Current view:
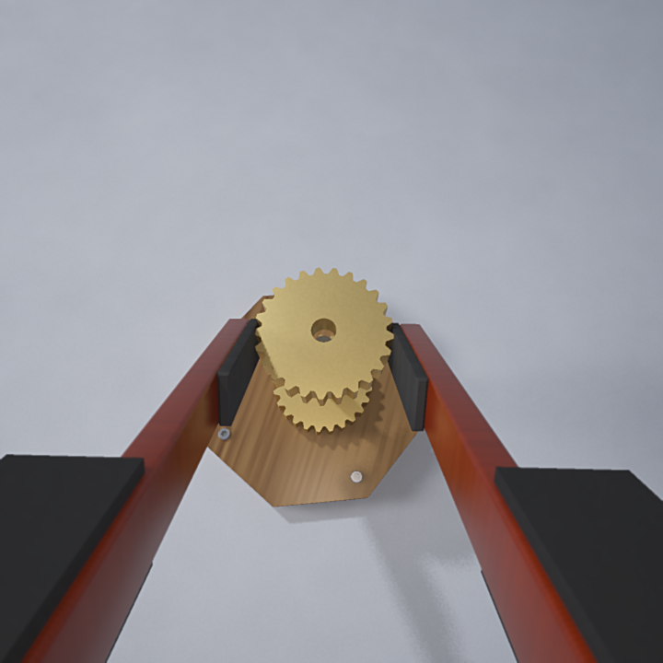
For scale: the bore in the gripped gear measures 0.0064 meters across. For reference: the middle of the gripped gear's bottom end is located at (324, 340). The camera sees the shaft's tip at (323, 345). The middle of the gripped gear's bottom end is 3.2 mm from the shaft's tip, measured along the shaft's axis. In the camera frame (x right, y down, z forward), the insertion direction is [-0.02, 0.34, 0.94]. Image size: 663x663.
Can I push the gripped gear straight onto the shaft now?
Yes. It's lined up and straight, so slide it straight on.
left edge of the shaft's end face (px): (313, 345)
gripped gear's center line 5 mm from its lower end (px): (324, 334)
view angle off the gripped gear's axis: 18.3 degrees
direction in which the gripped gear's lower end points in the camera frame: [0.01, 0.33, 0.94]
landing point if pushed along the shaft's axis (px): (324, 344)
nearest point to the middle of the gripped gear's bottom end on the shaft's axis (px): (323, 341)
